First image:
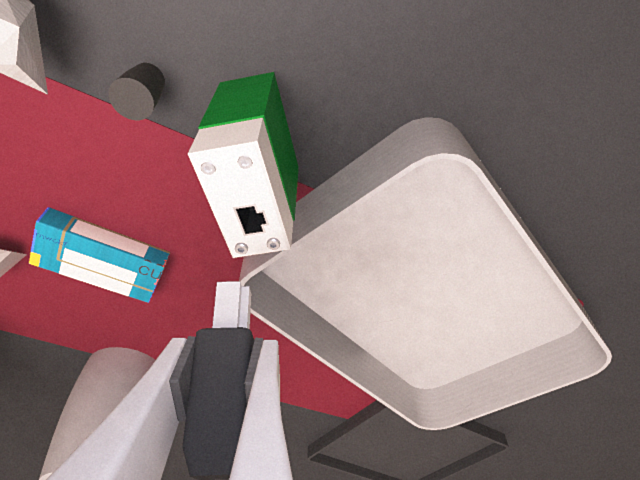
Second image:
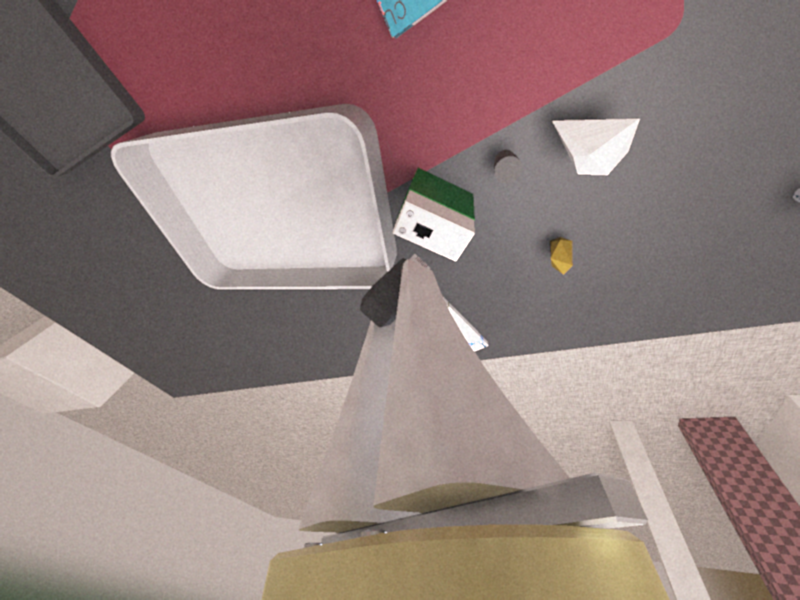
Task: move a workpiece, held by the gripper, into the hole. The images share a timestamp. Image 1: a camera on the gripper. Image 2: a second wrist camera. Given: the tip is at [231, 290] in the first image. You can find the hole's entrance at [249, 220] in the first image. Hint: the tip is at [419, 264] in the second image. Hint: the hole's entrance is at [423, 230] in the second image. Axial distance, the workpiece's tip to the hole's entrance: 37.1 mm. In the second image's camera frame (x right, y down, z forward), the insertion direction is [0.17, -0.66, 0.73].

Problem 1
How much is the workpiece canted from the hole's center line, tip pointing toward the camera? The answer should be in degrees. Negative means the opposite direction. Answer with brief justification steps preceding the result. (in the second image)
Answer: Tip at [419, 264]
30 mm back along its center line: [395, 290]
If it were straight, that would be at [412, 300]
The difference has a component of 4.3 px toward the camera
At about 1.58 px/mm, that's 4.3 / 1.58 = 2.7 mm
Its rear end leans asin(2.7 / 30) = 5° that way, so its tip points away from the camera
Answer: -5
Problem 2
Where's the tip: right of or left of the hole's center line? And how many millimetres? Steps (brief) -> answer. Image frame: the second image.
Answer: Tip at [419, 264], hole at [423, 230]
Gap along the axis ≈ 37.1 mm
Pushed straight in, it lands at [426, 231]
Its miss has a component of 3.2 px right
Scale that way ≈ 1.56 px/mm
Offset = 3.2 / 1.56 = 2.1 mm
Answer: Right, 2.1 mm
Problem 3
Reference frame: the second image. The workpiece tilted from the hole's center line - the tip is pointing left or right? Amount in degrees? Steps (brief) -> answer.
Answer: Tip at [419, 264]
30 mm back along its center line: [395, 290]
If it were straight, that would be at [412, 300]
The difference has a component of 18.2 px left
At about 2.12 px/mm, that's 18.2 / 2.12 = 8.6 mm
Its rear end leans asin(8.6 / 30) = 17° that way, so its tip points right
Answer: Right, 17°
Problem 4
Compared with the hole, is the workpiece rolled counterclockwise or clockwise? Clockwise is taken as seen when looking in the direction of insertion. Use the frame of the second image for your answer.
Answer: Clockwise
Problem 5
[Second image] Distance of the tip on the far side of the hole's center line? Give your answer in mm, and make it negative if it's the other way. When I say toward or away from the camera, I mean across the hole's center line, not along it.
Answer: 0.4
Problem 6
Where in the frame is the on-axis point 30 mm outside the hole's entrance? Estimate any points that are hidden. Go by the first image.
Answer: [237, 278]
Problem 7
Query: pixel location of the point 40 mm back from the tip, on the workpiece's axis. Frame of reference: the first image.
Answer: [220, 434]
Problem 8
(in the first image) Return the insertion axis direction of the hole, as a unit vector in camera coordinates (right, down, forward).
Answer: [0.00, -0.64, 0.77]
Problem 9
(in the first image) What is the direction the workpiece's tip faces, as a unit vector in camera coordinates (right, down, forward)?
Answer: [-0.04, -0.84, 0.54]
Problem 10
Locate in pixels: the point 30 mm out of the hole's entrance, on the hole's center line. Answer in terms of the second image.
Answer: [417, 256]
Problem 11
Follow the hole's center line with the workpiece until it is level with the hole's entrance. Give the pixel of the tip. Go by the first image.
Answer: [247, 215]
